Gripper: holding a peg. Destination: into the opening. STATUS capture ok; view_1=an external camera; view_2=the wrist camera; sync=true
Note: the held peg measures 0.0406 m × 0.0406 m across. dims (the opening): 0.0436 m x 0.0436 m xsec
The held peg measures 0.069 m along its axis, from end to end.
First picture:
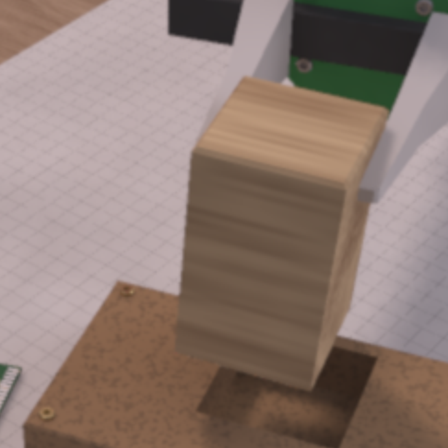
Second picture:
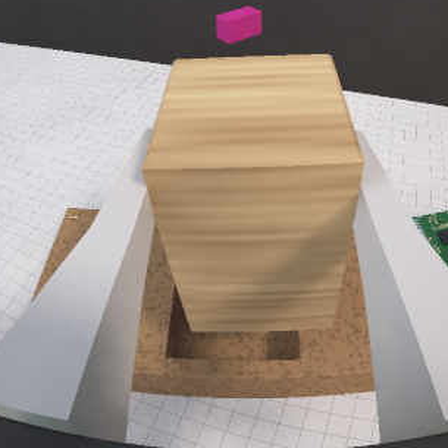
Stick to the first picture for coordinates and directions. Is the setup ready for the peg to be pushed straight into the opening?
Not yet. Tilt the peg's tail end 2 degrees to the left, pivoting on its bottom. Shift the peg 8.8 mm to the right and 1.9 mm toward the viewer. Then slide it straight in.

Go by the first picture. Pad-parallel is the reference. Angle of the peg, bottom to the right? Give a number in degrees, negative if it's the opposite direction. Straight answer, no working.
-3
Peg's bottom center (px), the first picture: (263, 332)
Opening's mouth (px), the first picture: (288, 383)
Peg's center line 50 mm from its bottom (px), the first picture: (284, 187)
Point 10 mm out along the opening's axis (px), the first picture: (291, 358)
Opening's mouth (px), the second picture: (234, 305)
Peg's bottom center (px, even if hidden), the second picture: (260, 277)
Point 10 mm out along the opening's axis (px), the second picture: (233, 290)
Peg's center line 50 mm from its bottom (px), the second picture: (255, 163)
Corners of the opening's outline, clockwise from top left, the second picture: (179, 255), (293, 256), (300, 359), (165, 357)
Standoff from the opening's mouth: 17.5 mm
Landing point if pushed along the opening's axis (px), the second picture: (260, 304)
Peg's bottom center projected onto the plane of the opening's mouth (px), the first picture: (259, 377)

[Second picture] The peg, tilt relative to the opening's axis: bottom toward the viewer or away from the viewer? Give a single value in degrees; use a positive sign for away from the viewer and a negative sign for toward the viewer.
1
